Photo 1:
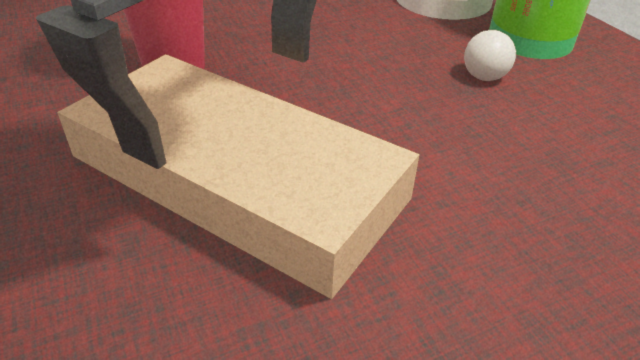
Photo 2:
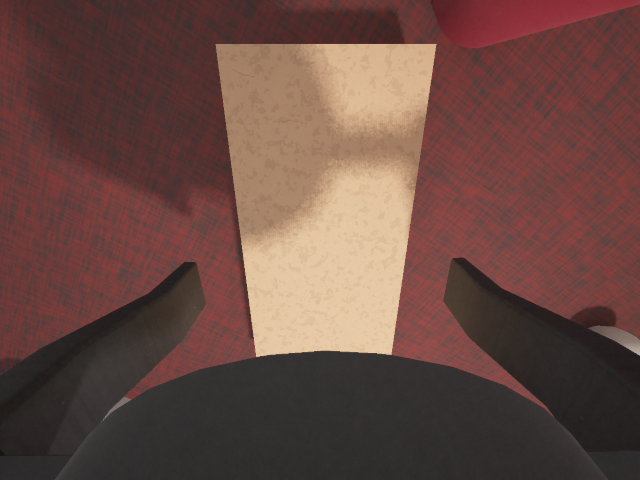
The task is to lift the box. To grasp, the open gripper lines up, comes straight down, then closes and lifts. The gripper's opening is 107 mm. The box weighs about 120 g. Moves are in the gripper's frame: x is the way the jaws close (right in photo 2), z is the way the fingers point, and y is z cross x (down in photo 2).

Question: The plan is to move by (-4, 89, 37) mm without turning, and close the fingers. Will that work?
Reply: Yes

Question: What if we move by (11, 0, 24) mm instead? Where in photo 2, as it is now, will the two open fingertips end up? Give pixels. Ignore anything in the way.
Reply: (241, 258) and (447, 255)

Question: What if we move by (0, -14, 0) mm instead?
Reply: (194, 255) and (452, 251)

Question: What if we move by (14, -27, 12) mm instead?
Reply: (231, 215) and (477, 211)

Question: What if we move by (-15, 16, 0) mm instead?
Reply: (176, 313) and (408, 310)

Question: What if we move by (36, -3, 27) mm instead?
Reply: (289, 250) and (494, 246)
